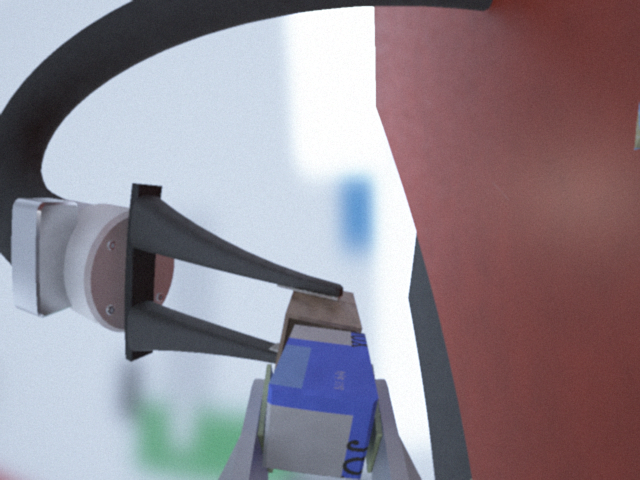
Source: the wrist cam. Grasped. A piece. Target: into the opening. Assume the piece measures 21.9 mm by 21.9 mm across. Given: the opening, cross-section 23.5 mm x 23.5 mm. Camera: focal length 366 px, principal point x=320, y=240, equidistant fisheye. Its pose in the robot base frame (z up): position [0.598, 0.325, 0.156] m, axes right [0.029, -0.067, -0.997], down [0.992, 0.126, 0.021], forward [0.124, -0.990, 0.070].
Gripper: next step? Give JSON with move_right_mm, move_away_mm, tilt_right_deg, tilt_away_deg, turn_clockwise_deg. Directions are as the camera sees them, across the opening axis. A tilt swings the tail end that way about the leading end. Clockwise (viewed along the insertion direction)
{"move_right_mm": -3.2, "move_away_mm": 2.5, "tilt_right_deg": 2, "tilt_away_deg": 4, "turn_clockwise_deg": 5}
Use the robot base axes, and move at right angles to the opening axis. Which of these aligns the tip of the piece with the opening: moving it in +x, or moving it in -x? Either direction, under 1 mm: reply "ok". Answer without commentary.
+x
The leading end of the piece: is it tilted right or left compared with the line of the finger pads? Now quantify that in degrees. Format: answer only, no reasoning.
3° right
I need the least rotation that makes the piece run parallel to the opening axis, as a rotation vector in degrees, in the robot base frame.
[-2, 0, -4]
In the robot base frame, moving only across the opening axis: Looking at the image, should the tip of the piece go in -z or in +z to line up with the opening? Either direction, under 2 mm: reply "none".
+z
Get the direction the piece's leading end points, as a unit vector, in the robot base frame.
[0.07, -1.00, 0.01]
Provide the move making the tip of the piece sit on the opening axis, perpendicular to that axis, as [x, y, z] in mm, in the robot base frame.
[2.3, 0.2, 3.4]
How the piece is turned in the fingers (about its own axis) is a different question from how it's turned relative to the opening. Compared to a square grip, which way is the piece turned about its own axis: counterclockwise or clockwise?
clockwise
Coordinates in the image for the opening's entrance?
x=316, y=355
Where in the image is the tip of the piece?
x=325, y=360
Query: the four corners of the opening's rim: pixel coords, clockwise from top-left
x=288, y=317, x=357, y=331, x=341, y=390, x=276, y=377
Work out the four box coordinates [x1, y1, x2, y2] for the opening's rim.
[276, 317, 357, 390]
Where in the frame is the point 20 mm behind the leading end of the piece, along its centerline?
x=322, y=387
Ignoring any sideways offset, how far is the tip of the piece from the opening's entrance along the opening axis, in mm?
9 mm
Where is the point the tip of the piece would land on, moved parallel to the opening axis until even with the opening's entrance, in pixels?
x=325, y=349
